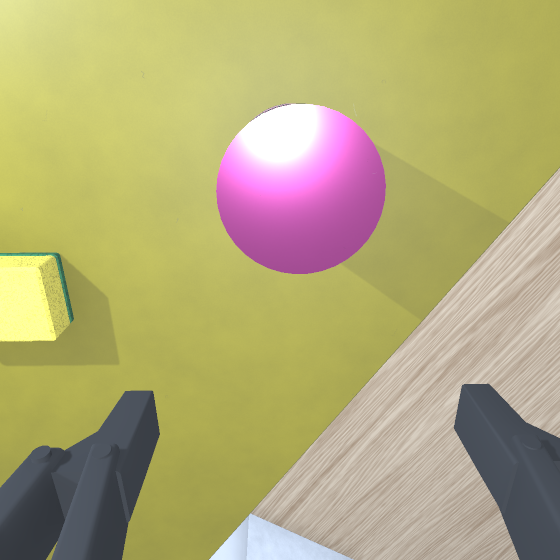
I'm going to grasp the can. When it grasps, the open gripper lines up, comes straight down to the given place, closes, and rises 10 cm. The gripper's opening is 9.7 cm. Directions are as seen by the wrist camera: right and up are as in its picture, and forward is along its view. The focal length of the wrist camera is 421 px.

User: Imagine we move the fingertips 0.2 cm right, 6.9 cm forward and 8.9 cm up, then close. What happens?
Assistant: It's held firmly, and lifts cleanly.

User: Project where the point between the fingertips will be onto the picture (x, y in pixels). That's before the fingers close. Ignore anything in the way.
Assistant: [302, 183]

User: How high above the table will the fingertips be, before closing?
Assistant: 8.7 cm

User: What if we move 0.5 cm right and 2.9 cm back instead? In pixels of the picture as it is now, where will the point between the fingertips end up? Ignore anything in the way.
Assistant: [337, 446]

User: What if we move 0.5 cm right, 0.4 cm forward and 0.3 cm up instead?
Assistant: [322, 398]

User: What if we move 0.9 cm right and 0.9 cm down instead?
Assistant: [337, 436]

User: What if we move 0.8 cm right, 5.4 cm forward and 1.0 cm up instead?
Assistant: [318, 352]
